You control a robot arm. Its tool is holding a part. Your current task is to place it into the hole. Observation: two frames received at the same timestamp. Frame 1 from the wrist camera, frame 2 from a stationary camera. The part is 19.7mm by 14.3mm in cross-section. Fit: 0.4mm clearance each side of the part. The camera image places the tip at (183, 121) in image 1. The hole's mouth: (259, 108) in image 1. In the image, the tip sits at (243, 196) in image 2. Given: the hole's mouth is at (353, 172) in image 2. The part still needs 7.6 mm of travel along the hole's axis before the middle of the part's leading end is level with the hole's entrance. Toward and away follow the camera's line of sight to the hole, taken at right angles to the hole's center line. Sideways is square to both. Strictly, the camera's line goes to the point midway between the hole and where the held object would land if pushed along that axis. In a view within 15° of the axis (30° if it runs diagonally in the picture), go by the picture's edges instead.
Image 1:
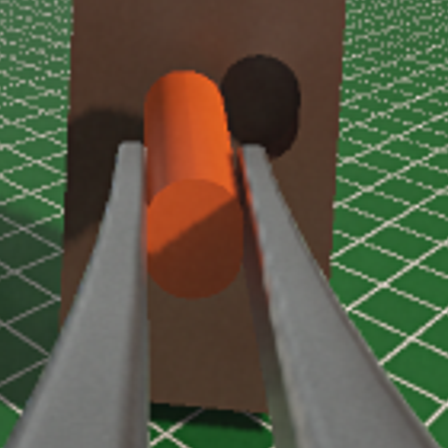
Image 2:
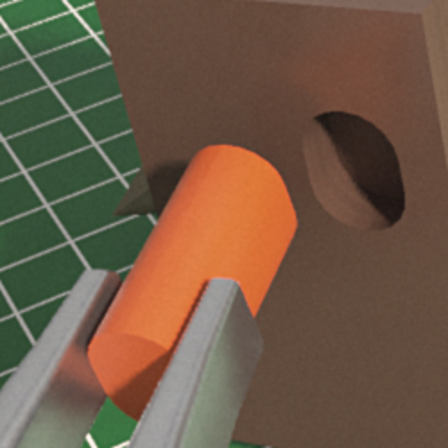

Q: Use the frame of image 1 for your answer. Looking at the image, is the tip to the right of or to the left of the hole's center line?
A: left
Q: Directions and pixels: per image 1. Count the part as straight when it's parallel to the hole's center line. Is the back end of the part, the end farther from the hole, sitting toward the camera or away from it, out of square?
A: Away from it
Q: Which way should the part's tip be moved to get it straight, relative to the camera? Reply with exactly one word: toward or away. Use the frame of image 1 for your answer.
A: away
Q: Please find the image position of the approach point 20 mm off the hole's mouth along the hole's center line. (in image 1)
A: (264, 148)
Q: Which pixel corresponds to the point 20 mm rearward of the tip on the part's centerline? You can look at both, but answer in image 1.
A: (188, 183)
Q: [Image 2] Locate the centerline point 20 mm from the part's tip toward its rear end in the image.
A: (190, 299)
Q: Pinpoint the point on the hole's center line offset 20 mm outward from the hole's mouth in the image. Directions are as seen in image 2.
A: (290, 256)
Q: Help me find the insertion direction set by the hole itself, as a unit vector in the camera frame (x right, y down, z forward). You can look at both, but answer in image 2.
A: [0.37, -0.58, 0.73]
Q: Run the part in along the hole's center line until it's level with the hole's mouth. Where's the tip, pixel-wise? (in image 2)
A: (268, 167)
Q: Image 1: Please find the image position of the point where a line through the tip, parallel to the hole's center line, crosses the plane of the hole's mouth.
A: (184, 107)
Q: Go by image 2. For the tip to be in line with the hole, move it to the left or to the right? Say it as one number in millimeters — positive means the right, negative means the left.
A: +10.0
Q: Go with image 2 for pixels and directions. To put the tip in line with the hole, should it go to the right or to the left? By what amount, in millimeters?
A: 10.0 mm right
